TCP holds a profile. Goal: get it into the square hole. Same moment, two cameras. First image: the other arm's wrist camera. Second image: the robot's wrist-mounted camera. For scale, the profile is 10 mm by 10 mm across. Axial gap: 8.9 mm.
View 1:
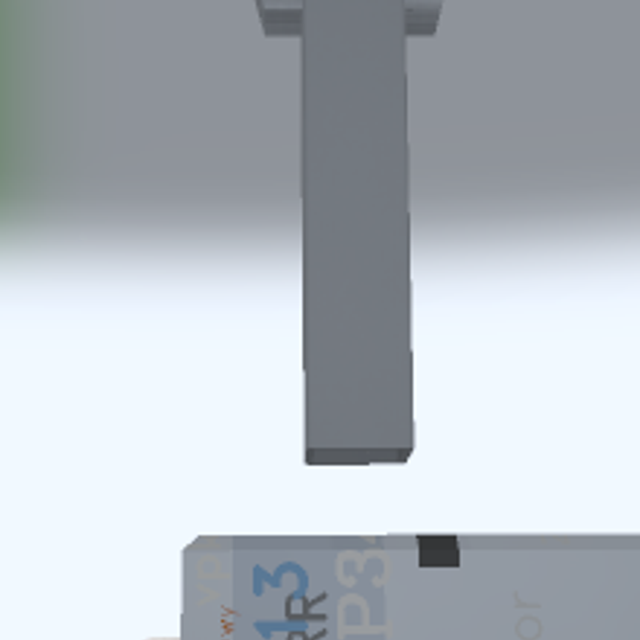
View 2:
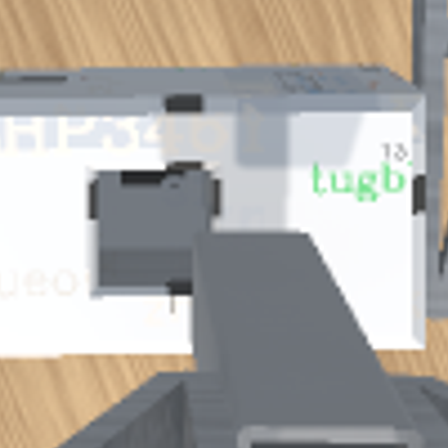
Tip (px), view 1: (357, 456)
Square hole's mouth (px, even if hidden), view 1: (447, 545)
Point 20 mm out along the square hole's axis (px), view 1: (442, 333)
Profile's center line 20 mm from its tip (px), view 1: (354, 254)
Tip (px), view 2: (251, 289)
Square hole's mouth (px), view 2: (155, 229)
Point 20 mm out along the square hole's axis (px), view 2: (159, 270)
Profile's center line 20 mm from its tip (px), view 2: (268, 340)
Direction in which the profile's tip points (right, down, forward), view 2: [-0.02, -0.14, 0.99]
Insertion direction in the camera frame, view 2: [-0.02, -0.14, 0.99]
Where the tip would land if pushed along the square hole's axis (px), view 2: (244, 270)
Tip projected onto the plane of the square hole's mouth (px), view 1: (358, 549)
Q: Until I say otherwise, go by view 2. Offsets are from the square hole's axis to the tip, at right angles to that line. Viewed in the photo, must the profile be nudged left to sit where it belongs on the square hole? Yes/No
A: Yes
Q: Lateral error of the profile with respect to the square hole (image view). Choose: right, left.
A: Right
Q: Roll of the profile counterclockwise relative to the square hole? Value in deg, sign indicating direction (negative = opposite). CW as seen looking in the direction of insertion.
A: -2
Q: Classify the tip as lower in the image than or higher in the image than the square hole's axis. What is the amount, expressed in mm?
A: 3.7 mm lower
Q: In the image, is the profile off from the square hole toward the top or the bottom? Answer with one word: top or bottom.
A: bottom
